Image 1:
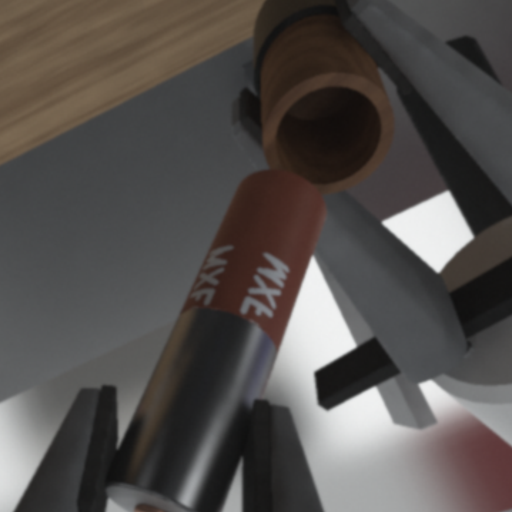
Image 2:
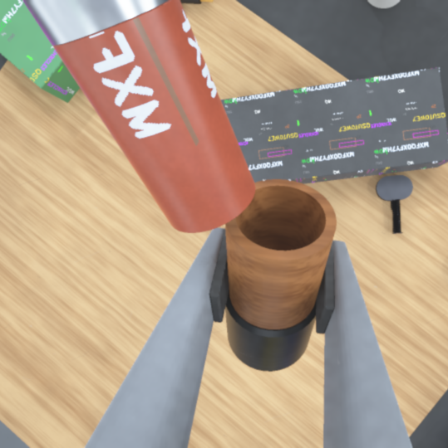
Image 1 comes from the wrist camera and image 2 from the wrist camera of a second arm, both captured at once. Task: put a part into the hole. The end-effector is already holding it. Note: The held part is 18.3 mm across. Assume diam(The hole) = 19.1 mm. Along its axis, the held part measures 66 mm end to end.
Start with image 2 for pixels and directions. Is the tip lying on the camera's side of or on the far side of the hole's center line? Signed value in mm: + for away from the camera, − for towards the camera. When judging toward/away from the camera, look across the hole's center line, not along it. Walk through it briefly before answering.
Image 2: tip at [212, 201], hole at [281, 215]
Image 1: tip at [280, 205], hole at [327, 138]
Let g be the gap along the axis, d the offset away from image 2's camera, and s the offset to the right in image 2
s ≈ -14.0 mm
In image 2 it looks 1.2 mm out along the axis: 0.7 g + 0.71 d + 0.1 s = 1.2
In image 1 it looks 9.7 mm out along the axis: 0.47 g - 0.71 d - 0.53 s = 9.7
Solving: g = 4.2 mm, d = -0.5 mm
=> -0.5
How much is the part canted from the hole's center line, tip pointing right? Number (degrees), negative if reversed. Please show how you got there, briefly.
Tip at [212, 201]
30 mm back along its center line: [129, 44]
If it were straight, that would be at [197, 42]
The difference has a component of 74.6 px left
At about 7.29 px/mm, that's 74.6 / 7.29 = 10.2 mm
Its tail end leans asin(10.2 / 30) = 20° that way, so its tip points right
=> 20
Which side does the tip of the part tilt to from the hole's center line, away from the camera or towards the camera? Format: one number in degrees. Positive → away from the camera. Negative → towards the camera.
-7
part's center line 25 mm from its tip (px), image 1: [240, 303]
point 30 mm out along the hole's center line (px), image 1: [345, 233]
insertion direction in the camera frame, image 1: [0.09, -0.73, 0.67]
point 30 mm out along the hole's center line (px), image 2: [296, 75]
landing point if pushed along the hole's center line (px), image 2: [213, 216]
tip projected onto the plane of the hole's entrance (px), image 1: [279, 193]
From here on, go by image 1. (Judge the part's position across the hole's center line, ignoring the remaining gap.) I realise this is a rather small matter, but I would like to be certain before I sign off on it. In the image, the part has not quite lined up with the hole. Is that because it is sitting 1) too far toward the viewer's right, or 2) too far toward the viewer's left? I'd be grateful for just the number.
2
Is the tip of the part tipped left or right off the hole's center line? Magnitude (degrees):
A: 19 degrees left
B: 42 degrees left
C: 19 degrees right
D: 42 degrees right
C
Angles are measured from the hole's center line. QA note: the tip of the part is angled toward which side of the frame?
Right
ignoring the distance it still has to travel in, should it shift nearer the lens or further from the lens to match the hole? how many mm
nearer the lens, 9.7 mm
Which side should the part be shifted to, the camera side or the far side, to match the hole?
The camera side, 9.7 mm.
